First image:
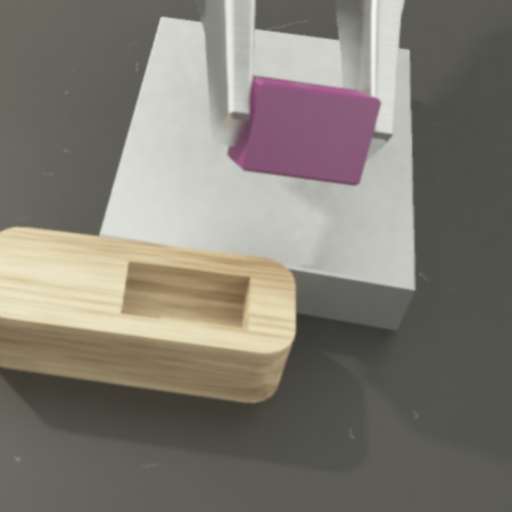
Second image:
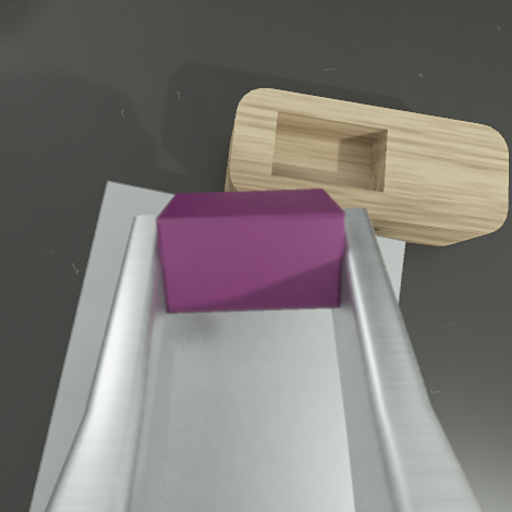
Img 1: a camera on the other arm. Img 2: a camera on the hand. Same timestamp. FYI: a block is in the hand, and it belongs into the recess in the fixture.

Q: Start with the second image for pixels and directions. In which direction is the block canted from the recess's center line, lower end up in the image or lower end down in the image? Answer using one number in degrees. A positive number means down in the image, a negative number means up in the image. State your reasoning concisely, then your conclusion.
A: Lower end at (250, 229)
20 mm back along its center line: (251, 260)
If it were straight, that would be at (264, 206)
The difference has a component of 50.7 px down in the image
At about 5.3 px/mm, that's 50.7 / 5.3 = 9.6 mm
Its top leans asin(9.6 / 20) = 29° that way, so its lower end points up in the image
Final answer: -29
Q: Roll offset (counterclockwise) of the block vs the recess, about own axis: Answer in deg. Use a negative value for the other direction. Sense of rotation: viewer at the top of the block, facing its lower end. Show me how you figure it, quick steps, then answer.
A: Across its lower end, its midline runs from (183, 232) to (317, 227)
Matched to the recess, that would run from (183, 220) to (316, 238)
So it's rolled about 10° counterclockwise
Final answer: 10
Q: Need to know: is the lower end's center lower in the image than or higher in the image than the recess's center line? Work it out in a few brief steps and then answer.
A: Lower end at (250, 229), recess at (331, 151)
Gap along the axis ≈ 21.2 mm
Pushed straight in, it lands at (240, 245)
Its miss has a component of 96.7 px down in the image
Scale that way ≈ 3.32 px/mm
Offset = 96.7 / 3.32 = 29.1 mm
Final answer: Lower
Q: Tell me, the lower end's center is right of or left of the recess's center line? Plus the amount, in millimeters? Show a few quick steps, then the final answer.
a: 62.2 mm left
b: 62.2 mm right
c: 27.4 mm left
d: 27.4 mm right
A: Lower end at (250, 229), recess at (331, 151)
Gap along the axis ≈ 21.2 mm
Pushed straight in, it lands at (240, 245)
Its miss has a component of 91.9 px left
Scale that way ≈ 3.36 px/mm
Offset = 91.9 / 3.36 = 27.4 mm
Final answer: c
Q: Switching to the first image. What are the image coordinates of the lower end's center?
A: (290, 171)
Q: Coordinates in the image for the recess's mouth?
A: (186, 295)
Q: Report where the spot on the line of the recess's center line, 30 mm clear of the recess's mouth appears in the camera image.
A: (201, 215)
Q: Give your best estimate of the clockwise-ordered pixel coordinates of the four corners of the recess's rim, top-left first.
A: (128, 261), (250, 276), (248, 331), (120, 313)
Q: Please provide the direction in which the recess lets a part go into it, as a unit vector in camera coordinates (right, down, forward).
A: [0.00, 0.65, 0.76]
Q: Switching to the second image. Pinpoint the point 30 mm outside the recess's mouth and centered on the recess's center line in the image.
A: (373, 99)
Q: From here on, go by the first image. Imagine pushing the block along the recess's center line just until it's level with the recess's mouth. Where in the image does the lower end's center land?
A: (275, 227)
